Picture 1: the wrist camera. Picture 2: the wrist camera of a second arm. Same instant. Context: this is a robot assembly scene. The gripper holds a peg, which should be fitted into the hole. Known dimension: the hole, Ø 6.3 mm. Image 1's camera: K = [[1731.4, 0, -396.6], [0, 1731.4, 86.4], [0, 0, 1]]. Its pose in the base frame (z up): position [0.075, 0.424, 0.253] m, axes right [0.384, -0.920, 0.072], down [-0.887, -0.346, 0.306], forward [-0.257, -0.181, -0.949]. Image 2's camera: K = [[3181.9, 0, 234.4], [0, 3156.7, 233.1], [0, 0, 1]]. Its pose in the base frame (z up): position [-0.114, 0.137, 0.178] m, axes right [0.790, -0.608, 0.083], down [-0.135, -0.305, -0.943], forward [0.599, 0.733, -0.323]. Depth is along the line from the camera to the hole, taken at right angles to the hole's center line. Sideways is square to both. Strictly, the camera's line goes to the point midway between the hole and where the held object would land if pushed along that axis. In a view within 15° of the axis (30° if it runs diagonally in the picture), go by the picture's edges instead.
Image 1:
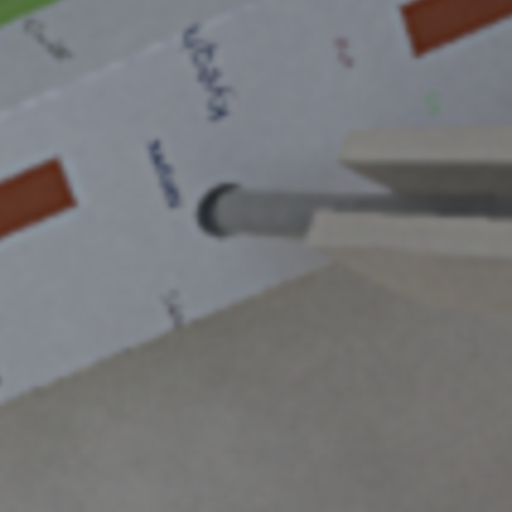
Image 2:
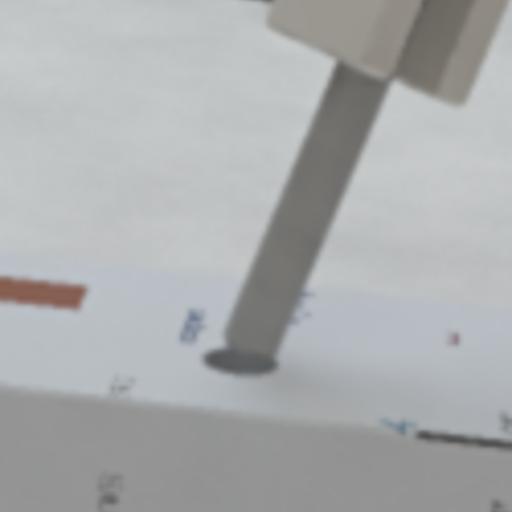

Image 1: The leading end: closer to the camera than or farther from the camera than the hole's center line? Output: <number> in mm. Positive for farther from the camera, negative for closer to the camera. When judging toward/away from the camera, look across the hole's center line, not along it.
0.1
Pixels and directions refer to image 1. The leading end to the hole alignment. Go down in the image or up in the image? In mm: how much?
Down, 0.4 mm
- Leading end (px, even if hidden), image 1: x=231, y=211
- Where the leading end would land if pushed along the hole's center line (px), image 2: x=245, y=361
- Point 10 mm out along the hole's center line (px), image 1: x=265, y=247
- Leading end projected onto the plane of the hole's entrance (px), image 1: x=228, y=208
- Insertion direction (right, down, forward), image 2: [-0.08, 0.94, 0.32]
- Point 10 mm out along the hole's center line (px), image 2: x=250, y=247
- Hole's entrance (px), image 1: x=224, y=210
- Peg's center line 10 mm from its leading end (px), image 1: x=288, y=214
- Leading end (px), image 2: x=246, y=352
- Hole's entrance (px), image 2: x=240, y=361
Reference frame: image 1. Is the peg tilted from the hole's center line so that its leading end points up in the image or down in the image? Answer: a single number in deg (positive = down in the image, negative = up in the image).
21.0
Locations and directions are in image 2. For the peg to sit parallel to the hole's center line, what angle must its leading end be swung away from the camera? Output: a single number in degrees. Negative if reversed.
13.5
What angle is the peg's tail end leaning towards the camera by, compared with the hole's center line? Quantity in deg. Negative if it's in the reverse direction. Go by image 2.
-13.5
